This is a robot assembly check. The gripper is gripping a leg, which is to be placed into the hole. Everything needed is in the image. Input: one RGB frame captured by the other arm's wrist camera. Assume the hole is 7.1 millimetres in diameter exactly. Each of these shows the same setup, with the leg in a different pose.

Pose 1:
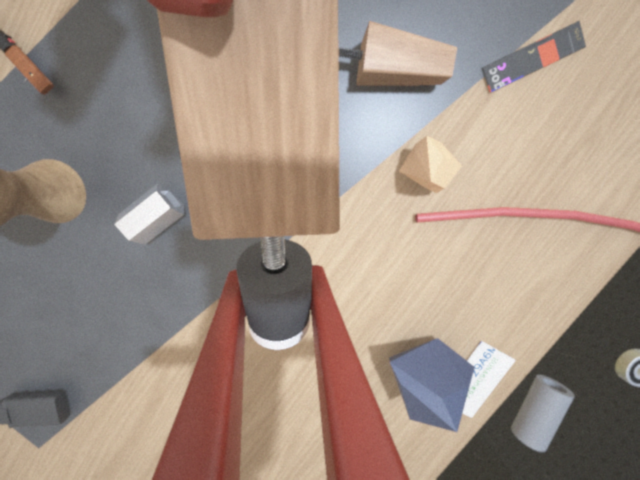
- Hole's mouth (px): [274, 263]

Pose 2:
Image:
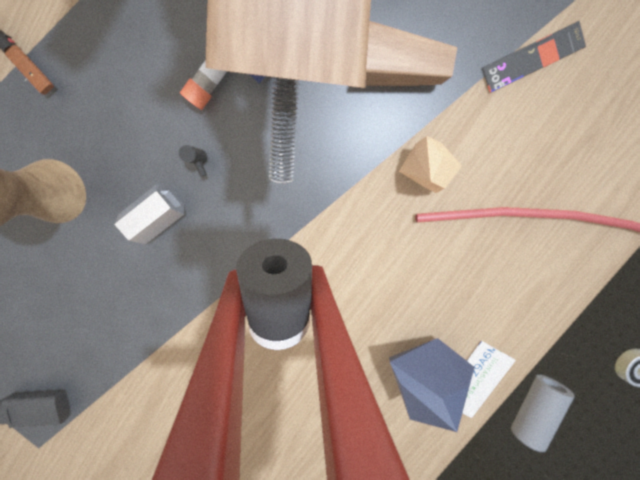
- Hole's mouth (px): [274, 263]
